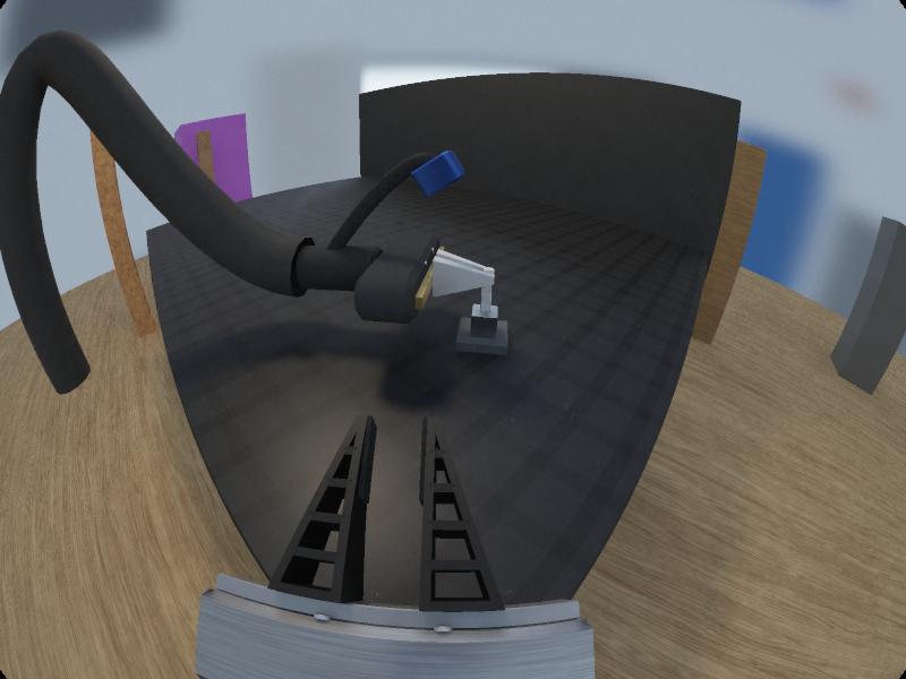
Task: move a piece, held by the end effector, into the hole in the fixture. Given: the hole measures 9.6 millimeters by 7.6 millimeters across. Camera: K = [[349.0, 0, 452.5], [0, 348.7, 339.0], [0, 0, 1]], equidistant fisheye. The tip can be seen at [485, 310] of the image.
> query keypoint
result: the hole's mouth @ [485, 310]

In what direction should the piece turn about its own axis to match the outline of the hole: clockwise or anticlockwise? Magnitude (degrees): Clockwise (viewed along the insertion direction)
Hard to tell from this view: somewhere between 27° clockwise and 24° anticlockwise. A closer look or another angle would help.
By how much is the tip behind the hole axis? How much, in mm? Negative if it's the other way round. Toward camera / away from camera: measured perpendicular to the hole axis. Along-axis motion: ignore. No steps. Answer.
0
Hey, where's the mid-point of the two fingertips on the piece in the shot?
[494, 277]
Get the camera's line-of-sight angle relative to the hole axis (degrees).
62
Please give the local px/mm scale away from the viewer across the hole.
0.5
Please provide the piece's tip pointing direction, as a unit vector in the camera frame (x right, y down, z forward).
[-0.04, 0.84, 0.54]
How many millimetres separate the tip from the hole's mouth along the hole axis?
0 mm
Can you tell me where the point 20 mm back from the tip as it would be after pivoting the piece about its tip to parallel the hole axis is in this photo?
[486, 290]
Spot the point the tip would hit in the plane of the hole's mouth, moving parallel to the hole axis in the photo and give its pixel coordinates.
[485, 310]
